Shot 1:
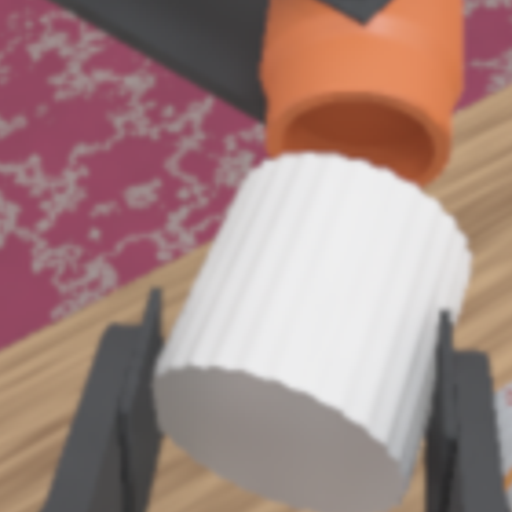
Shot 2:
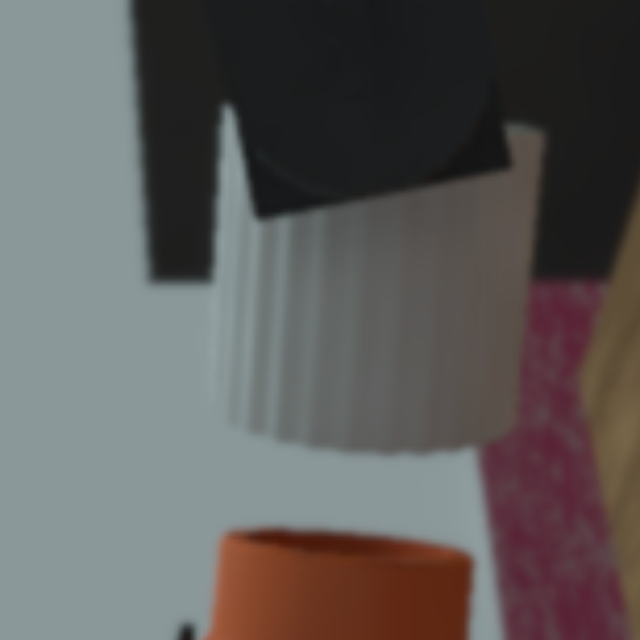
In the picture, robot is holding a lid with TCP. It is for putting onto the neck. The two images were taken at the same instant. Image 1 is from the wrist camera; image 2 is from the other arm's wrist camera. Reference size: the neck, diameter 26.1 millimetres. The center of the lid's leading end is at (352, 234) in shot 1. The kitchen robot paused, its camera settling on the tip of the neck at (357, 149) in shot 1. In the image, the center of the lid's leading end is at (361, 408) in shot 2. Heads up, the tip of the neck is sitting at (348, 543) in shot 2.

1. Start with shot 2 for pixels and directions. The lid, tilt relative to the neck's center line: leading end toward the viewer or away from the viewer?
Away

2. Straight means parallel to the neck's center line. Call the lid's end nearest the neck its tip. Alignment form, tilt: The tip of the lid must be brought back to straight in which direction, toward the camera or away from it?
The tip must be brought back 15° toward the camera.

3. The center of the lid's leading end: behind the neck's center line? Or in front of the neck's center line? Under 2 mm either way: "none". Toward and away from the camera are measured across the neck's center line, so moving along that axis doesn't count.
none

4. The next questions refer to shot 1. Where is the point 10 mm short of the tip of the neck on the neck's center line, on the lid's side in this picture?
(354, 209)

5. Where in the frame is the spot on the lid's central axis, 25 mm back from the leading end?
(286, 407)

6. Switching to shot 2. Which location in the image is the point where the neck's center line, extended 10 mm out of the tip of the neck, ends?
(357, 444)

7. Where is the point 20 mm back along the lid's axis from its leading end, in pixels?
(376, 215)

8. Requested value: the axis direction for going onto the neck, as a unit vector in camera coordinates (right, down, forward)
[-0.09, 0.99, -0.10]

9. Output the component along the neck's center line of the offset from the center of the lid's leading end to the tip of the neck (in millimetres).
13.7 mm

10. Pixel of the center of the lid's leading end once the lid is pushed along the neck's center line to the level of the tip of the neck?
(349, 543)

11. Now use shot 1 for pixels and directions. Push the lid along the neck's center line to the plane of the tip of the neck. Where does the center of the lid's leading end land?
(357, 149)
